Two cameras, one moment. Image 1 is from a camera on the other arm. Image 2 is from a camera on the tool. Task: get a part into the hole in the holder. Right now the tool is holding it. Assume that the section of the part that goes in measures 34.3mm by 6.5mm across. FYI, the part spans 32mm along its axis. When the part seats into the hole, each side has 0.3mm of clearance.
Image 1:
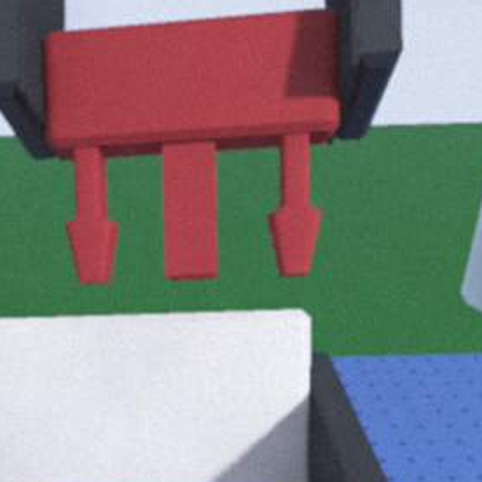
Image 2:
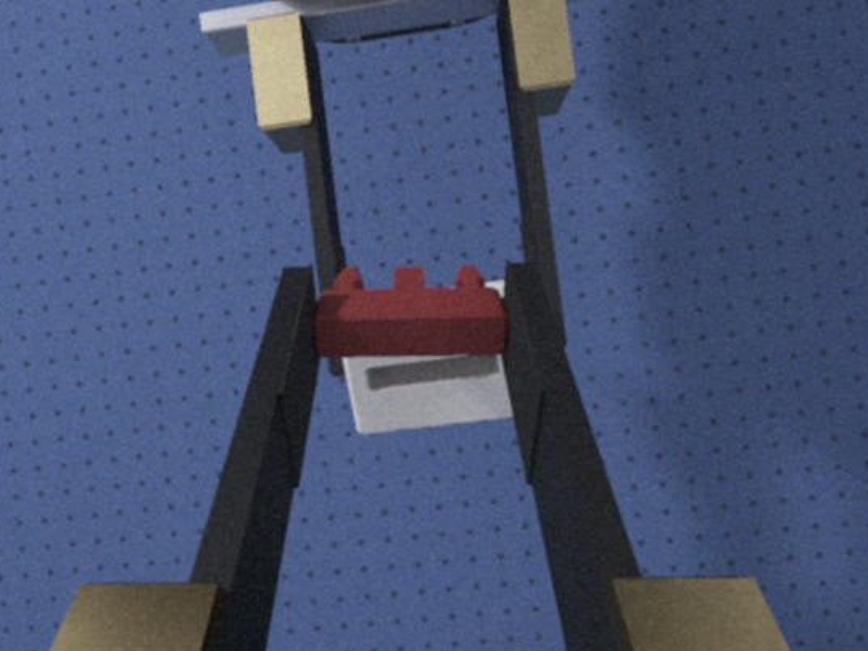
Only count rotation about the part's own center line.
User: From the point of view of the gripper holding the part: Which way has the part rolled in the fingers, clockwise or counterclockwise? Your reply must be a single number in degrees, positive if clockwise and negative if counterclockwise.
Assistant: 0.0
